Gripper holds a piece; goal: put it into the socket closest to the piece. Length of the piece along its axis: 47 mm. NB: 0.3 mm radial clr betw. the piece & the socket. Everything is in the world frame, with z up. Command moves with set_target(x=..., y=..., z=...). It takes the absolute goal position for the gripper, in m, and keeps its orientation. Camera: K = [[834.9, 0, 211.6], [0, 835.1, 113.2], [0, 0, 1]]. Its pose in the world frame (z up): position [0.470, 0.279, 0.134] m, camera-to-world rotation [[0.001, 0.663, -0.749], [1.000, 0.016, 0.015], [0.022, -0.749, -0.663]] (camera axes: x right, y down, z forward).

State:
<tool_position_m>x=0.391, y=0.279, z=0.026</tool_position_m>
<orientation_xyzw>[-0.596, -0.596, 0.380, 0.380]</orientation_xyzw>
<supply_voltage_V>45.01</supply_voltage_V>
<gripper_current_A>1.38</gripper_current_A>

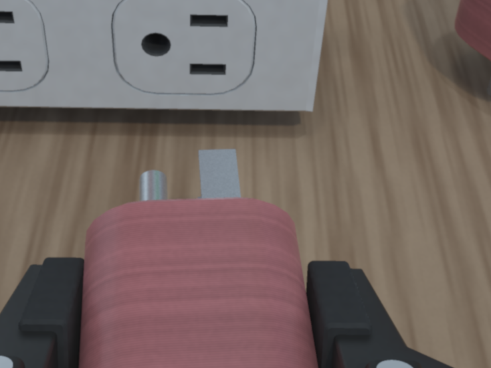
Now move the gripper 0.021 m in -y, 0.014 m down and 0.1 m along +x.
set_target(x=0.491, y=0.258, z=0.012)
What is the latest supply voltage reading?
45.01 V
